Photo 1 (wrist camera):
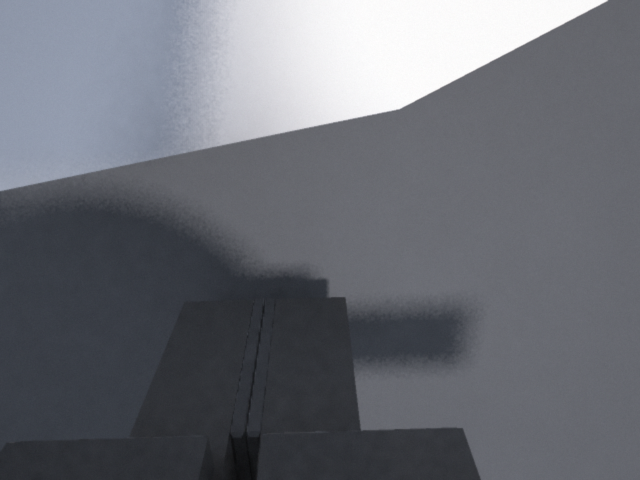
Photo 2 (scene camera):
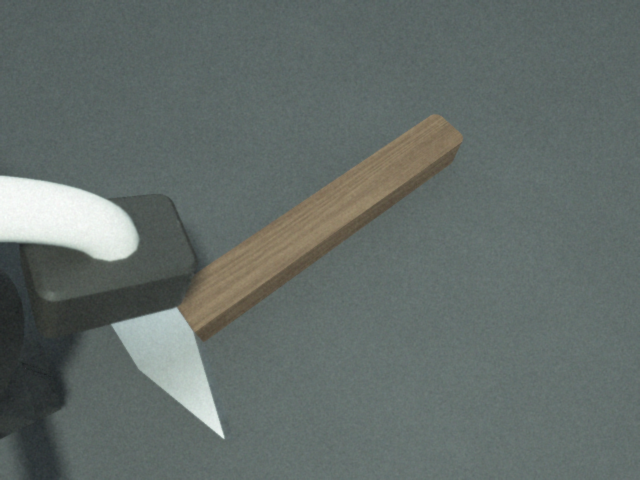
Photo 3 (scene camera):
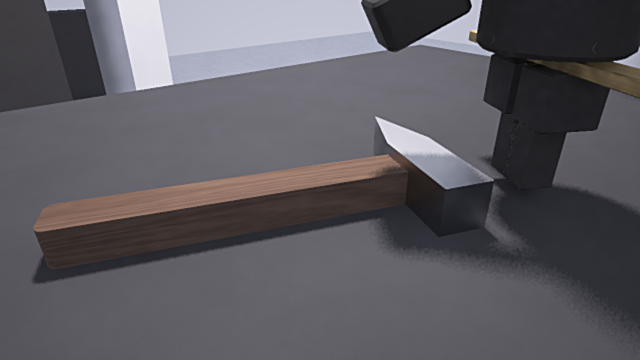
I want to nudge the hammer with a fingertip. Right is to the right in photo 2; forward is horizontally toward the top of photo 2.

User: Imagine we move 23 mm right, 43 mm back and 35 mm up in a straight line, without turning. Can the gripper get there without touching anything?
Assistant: Yes.
